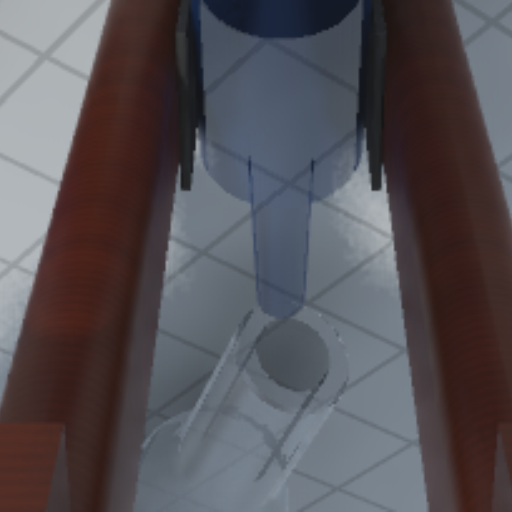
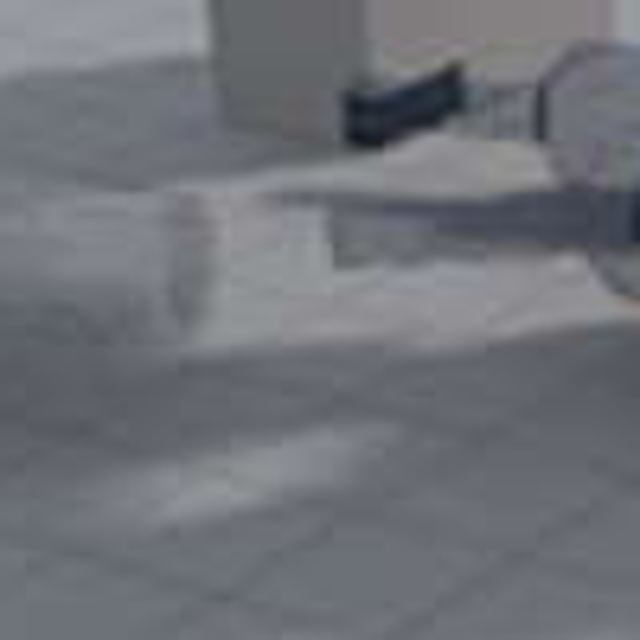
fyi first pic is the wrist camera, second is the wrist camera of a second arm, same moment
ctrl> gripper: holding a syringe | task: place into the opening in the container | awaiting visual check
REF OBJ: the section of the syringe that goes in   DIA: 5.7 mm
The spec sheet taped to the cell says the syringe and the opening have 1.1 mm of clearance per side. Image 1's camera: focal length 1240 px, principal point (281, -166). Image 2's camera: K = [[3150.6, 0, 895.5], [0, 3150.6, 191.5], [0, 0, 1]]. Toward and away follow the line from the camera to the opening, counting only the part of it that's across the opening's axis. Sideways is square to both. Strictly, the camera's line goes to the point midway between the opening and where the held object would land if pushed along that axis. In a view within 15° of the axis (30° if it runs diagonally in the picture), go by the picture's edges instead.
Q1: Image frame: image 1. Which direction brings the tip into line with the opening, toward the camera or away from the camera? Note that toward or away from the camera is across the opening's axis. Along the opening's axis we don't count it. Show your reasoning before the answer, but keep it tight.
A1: Image 1: tip at (281, 296), opening at (293, 353)
Image 2: tip at (332, 240), opening at (188, 268)
Let g be the gap along the axis, d the offset away from image 1's camera, and s the offset to the right in image 1
s ≈ -3.8 mm
In image 1 it looks 3.6 mm out along the axis: 0.59 g + 0.81 d + 0.02 s = 3.6
In image 2 it looks 11.0 mm out along the axis: 0.91 g - 0.03 d - 0.4 s = 11.0
Solving: g = 10.3 mm, d = -3.0 mm
Answer: away
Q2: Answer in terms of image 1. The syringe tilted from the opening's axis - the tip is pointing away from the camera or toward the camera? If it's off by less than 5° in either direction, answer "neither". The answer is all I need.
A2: away
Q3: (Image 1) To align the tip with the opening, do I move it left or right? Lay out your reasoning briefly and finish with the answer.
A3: Tip at (281, 296), opening at (293, 353)
Gap along the axis ≈ 10.3 mm
Pushed straight in, it lands at (248, 354)
Its miss has a component of 38.4 px left
Scale that way ≈ 10.2 px/mm
Offset = 38.4 / 10.2 = 3.8 mm
Answer: right
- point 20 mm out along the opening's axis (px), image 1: (363, 237)
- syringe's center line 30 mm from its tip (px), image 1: (281, 78)
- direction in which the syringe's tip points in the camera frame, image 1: [0.00, 0.81, 0.59]
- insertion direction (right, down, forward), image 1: [-0.32, 0.77, 0.56]
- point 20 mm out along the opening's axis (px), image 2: (430, 279)
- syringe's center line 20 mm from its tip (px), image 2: (586, 220)
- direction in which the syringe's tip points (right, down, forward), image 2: [-0.99, 0.08, -0.10]
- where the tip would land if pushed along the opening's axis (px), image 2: (210, 234)
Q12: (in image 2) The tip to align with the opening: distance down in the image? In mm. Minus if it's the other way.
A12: 2.8
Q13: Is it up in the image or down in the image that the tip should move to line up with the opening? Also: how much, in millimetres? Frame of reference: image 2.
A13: down, 2.8 mm
